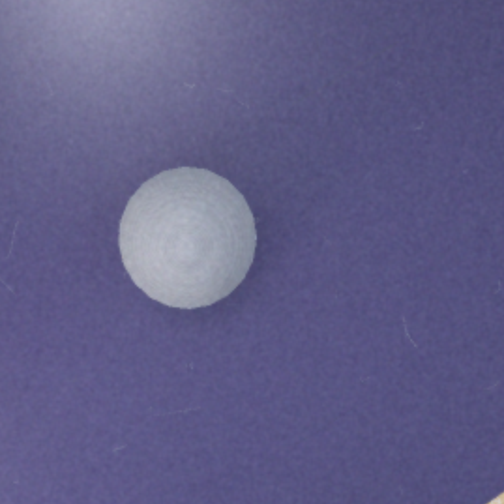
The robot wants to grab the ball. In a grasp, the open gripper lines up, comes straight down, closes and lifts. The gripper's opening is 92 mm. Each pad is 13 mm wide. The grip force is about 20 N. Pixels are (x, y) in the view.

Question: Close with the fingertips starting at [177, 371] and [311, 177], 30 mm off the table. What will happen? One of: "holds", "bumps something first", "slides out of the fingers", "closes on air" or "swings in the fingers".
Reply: slides out of the fingers
